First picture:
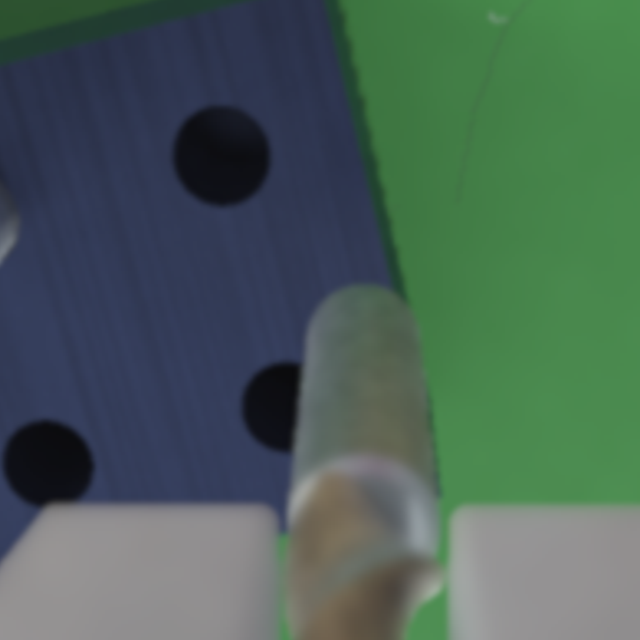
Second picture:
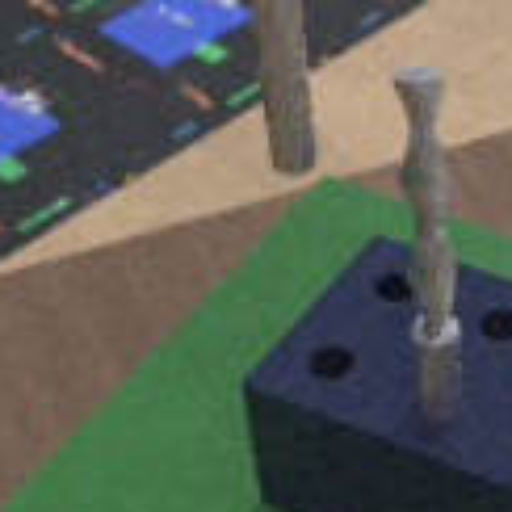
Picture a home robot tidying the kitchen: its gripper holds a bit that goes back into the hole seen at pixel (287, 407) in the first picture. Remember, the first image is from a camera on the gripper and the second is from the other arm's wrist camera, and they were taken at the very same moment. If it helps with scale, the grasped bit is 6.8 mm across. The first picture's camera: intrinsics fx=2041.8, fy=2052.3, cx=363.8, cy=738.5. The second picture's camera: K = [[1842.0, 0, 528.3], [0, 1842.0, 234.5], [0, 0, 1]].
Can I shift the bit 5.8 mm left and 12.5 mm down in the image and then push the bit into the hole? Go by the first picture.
Yes. It's already straight, so go ahead.
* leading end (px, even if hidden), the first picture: (364,338)
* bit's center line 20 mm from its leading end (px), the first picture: (364,432)
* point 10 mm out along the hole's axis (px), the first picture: (282,445)
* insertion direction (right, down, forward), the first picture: [0.00, -0.42, 0.91]
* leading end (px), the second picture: (295,164)
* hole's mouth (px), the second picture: (396,286)
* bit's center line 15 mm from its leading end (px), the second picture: (284,81)
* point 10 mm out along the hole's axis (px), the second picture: (392,239)
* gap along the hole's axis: 29.4 mm
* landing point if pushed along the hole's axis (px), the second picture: (313,311)
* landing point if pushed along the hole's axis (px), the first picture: (364,241)
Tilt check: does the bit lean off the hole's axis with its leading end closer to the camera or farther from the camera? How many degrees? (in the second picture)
0 deg
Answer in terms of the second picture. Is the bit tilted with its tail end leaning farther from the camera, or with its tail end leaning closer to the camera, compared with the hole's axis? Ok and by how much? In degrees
0 deg
